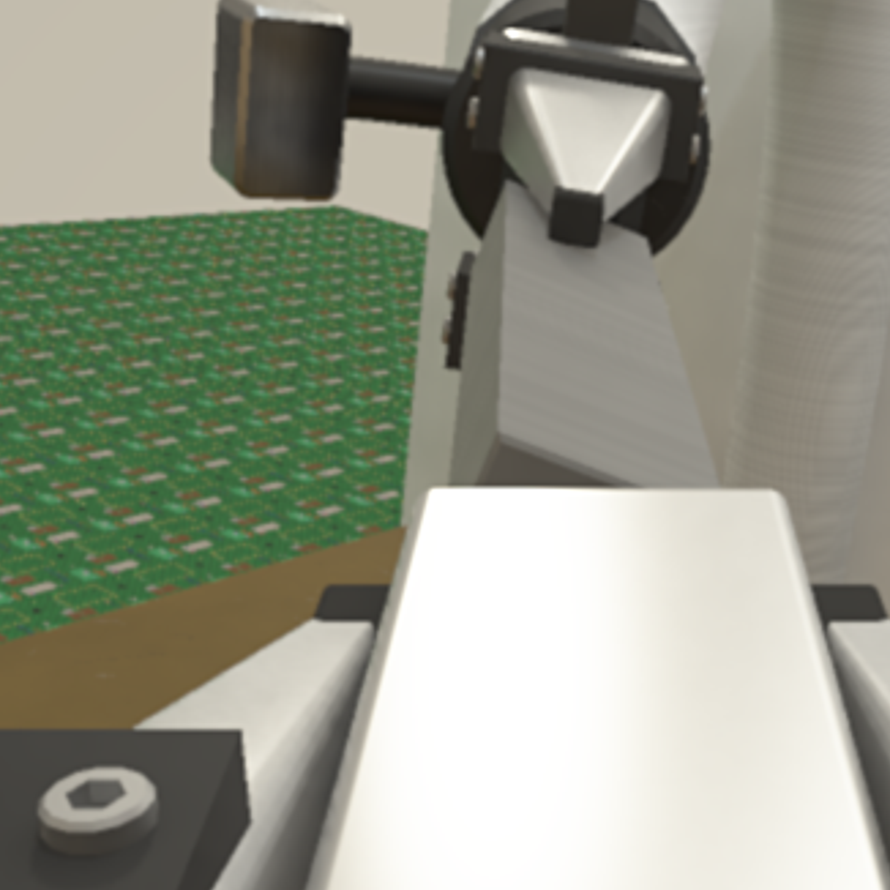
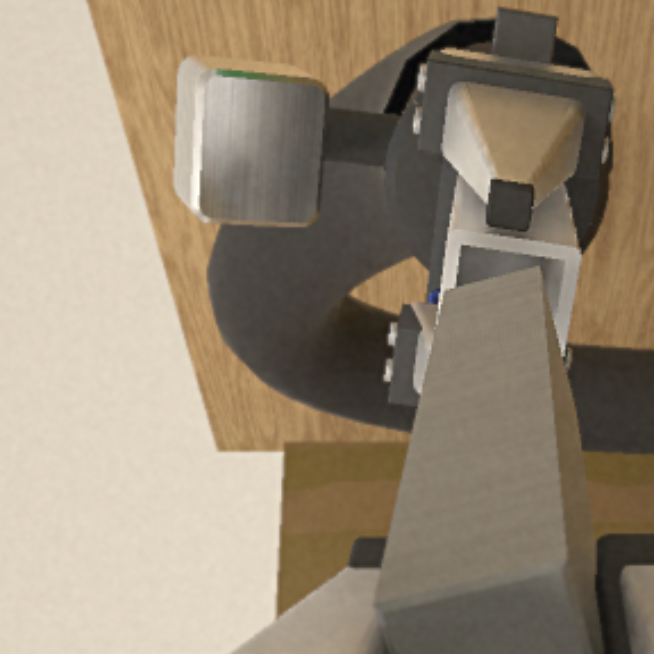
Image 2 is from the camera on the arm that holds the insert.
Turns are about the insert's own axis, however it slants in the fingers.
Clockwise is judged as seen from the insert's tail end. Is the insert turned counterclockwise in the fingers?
Yes

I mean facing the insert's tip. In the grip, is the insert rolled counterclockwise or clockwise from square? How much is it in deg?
Clockwise, 14°

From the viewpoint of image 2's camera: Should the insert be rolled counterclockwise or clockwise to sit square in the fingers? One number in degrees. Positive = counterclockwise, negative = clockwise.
-14
